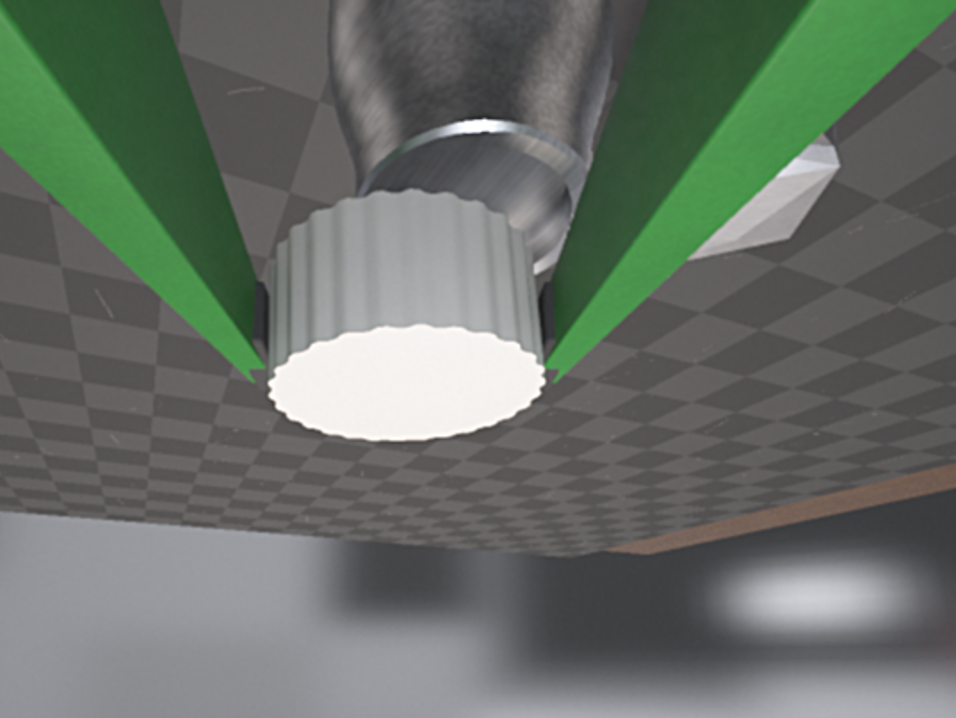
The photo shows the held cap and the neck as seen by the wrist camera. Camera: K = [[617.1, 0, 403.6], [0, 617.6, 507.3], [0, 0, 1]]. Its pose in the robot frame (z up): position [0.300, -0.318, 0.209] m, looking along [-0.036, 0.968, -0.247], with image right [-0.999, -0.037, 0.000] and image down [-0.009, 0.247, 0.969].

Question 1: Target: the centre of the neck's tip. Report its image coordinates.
(472, 225)
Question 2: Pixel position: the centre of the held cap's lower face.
(401, 283)
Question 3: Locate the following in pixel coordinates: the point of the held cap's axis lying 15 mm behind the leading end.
(404, 346)
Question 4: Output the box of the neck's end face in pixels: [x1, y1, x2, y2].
[359, 131, 589, 291]
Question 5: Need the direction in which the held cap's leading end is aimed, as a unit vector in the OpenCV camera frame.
[-0.04, -0.97, 0.23]
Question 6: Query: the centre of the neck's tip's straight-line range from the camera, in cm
14.7 cm
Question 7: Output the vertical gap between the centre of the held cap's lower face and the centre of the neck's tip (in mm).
11.4
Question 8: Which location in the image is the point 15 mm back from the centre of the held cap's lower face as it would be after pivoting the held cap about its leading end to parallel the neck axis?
(401, 345)
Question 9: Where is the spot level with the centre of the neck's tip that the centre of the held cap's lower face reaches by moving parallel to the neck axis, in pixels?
(402, 238)
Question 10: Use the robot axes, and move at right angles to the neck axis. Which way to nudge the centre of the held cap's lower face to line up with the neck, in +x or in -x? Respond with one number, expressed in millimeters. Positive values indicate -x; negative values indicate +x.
+15.1
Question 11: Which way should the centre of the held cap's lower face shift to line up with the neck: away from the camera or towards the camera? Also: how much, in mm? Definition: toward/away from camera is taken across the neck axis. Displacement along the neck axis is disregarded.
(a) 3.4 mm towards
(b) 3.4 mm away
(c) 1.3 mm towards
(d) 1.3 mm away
a
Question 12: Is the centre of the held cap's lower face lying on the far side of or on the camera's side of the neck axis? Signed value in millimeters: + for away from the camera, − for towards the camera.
+3.4
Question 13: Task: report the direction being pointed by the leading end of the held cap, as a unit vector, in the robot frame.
[0.04, -0.02, -1.00]
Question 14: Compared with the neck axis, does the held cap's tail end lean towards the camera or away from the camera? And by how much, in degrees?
1° away
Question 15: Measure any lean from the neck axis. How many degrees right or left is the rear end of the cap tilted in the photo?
2° right.
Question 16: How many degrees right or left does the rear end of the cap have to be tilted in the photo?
2° left.
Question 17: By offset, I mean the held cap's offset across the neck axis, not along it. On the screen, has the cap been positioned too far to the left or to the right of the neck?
It has been positioned too far to the left.
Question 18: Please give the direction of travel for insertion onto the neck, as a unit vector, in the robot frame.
[0.00, 0.00, -1.00]
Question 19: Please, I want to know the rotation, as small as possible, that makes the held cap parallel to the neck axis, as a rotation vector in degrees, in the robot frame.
[1, 2, 0]
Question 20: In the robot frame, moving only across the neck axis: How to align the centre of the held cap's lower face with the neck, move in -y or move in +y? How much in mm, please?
4.9 mm -y
